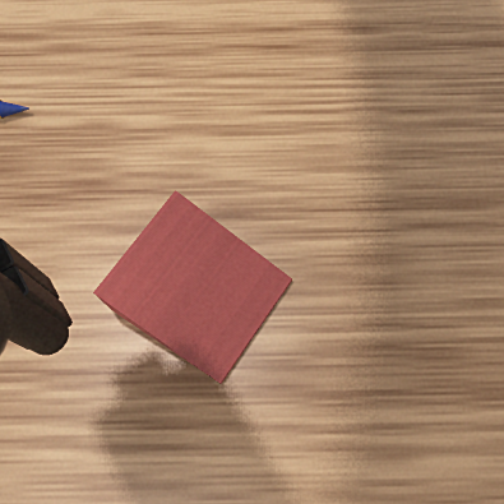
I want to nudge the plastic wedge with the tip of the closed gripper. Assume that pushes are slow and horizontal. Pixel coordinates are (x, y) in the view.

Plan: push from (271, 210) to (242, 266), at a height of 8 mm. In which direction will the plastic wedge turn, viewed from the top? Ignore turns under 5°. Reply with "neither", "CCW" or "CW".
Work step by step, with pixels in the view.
In the view, it goes mostly down.
The center of mass is at (184, 279).
The push's line passes right of the center of mass.
Pushing down, right of the center of mass, turns it clockwise.
Answer: CW
